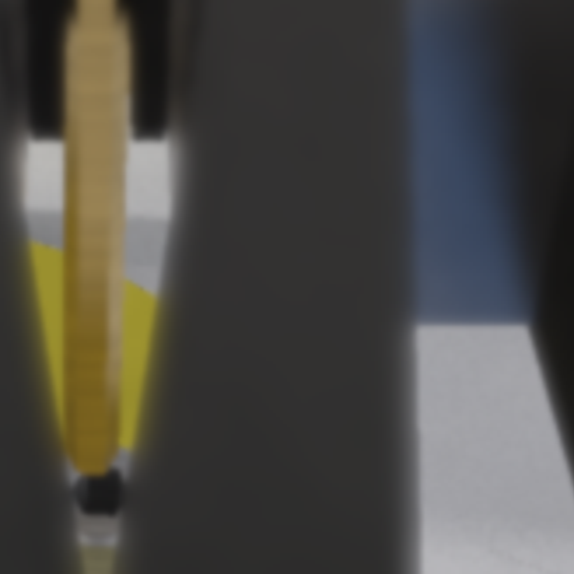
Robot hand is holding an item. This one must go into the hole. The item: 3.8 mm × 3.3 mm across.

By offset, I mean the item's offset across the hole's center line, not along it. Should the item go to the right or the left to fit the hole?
It should go to the right.
